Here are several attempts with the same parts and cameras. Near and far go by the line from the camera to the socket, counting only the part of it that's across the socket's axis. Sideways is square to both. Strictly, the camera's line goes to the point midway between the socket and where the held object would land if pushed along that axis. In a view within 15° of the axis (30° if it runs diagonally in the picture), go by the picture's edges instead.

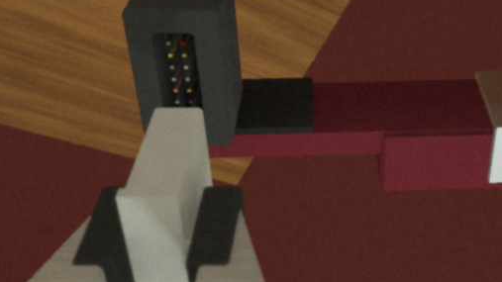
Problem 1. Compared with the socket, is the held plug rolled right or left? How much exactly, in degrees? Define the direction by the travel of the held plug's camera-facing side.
0 degrees
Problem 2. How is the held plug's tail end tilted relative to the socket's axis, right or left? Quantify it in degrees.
0 degrees
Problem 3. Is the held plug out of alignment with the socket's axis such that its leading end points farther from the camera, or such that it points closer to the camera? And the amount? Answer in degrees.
0 degrees
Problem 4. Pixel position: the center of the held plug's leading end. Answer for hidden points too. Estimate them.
[186, 160]
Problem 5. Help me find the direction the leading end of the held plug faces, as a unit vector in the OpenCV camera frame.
[0.00, -0.56, 0.83]

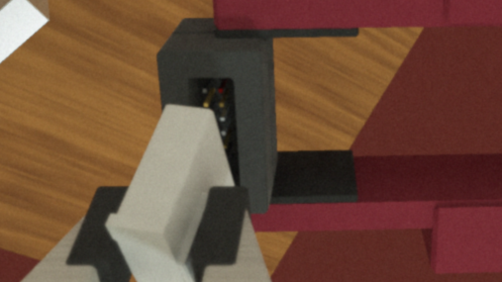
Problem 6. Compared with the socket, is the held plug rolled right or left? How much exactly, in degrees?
0 degrees
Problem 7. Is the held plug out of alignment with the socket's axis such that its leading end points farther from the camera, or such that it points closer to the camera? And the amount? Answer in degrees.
30 degrees closer
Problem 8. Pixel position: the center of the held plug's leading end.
[202, 148]
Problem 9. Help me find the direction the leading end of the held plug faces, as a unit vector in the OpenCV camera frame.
[0.19, -0.75, 0.63]

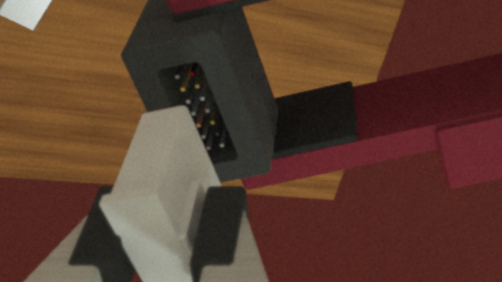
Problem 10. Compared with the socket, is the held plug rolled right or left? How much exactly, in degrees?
0 degrees
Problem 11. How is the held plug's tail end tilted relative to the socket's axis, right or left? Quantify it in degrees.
0 degrees
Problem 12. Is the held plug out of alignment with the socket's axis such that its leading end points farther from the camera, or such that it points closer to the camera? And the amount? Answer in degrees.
0 degrees
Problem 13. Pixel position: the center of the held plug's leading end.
[187, 160]
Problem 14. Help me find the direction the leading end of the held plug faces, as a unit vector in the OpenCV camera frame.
[0.00, -0.56, 0.83]

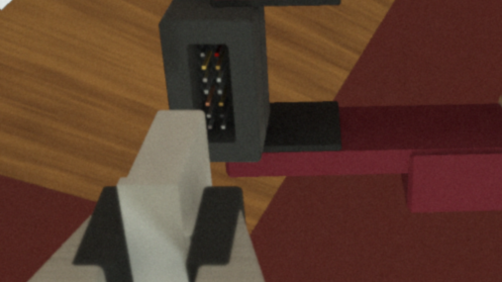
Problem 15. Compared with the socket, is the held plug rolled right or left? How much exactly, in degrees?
0 degrees
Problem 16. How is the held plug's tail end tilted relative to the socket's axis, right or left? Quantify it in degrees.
0 degrees
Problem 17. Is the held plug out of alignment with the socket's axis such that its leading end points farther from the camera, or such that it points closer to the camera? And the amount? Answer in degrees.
0 degrees
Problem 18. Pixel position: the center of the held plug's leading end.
[187, 166]
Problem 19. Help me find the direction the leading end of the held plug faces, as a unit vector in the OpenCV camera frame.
[0.00, -0.47, 0.88]

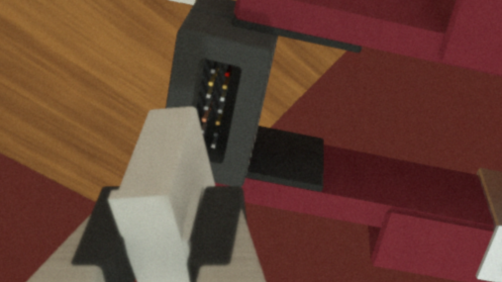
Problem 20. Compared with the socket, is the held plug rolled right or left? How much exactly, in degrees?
19 degrees left
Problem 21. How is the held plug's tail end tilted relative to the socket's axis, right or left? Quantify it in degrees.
4 degrees right
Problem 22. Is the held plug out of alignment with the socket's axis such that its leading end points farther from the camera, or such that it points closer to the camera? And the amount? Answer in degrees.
6 degrees closer
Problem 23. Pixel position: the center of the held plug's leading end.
[186, 160]
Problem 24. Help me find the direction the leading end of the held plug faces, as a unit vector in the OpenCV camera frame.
[0.00, -0.56, 0.83]

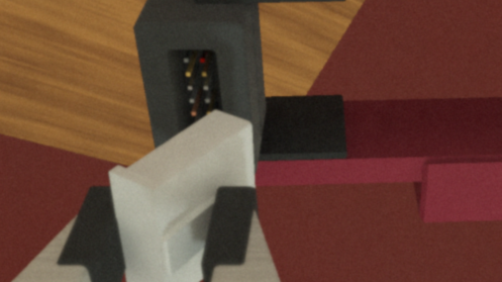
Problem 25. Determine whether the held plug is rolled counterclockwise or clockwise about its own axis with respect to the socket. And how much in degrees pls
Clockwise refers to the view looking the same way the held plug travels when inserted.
0 degrees
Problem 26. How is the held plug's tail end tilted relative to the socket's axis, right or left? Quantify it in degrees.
31 degrees left
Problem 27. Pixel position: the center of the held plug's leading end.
[236, 171]
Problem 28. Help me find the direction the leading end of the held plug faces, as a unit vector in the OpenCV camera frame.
[0.51, -0.41, 0.76]

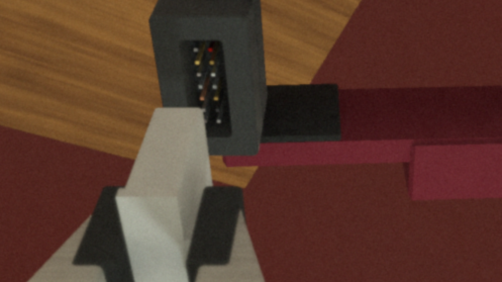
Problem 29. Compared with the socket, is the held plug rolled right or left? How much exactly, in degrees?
0 degrees
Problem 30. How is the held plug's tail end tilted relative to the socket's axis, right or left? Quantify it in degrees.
0 degrees
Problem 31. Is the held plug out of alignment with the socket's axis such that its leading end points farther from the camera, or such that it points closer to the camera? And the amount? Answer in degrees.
0 degrees
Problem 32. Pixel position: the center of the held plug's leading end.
[186, 160]
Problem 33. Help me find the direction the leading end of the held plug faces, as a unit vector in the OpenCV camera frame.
[0.00, -0.56, 0.83]
